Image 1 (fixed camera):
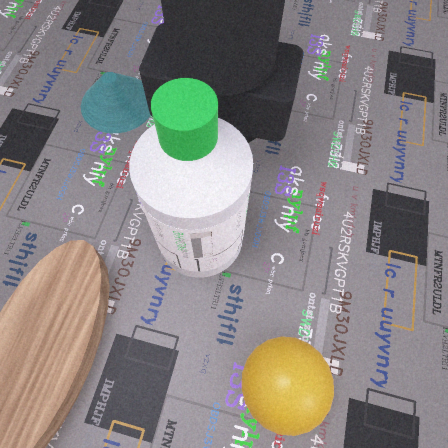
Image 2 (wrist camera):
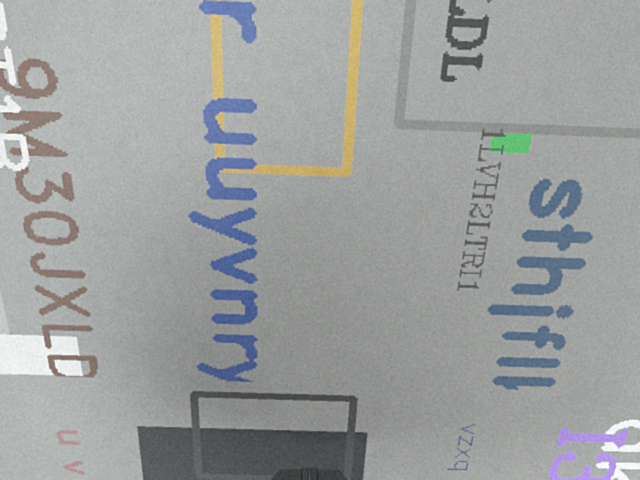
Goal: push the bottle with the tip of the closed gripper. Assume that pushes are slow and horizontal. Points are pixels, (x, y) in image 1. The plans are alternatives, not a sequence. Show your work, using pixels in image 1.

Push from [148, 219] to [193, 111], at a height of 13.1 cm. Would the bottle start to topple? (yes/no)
Center of mass: [196, 200]
The push is 13.1 cm up, and the edge of the base is 3.2 cm past the center of mass.
Tipping takes table friction over about 0.2, and most tables have more.
Answer: yes

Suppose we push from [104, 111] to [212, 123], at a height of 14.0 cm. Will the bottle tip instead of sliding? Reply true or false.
Center of mass: [196, 200]
The push is 14.0 cm up, and the edge of the base is 3.2 cm past the center of mass.
Tipping takes table friction over about 0.2, and most tables have more.
Answer: true
